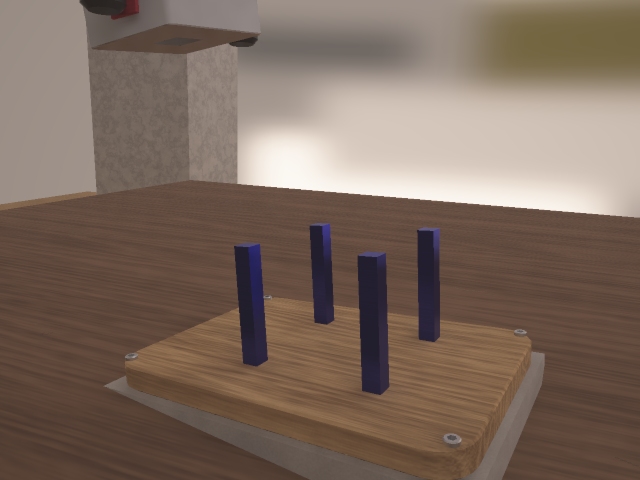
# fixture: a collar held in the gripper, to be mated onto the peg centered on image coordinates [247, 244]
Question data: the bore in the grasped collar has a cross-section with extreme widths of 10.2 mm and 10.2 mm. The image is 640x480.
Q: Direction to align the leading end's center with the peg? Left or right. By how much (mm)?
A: right, 16.5 mm
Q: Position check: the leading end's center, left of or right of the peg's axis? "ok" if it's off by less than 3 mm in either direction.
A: left
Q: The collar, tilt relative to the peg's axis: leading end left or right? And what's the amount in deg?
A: right, 4.1 degrees
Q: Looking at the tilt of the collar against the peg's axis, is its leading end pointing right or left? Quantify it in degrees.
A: right, 4.1 degrees
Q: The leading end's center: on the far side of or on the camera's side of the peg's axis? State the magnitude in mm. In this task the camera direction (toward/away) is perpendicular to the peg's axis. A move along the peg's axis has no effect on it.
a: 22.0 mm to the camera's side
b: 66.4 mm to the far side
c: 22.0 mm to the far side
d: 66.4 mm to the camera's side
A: a
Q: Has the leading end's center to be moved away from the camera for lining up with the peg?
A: yes
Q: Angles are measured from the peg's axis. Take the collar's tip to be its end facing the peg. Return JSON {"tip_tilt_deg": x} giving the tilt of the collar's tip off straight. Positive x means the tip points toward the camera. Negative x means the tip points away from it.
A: {"tip_tilt_deg": -1.8}
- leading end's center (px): (178, 41)
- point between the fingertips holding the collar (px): (182, 30)
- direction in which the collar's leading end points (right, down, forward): [0.11, 0.97, 0.22]
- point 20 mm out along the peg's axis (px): (243, 189)
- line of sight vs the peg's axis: 79.9 degrees
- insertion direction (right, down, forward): [0.05, 0.98, 0.17]
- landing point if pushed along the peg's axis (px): (198, 261)
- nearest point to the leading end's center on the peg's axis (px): (233, 54)
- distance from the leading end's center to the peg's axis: 27.5 mm
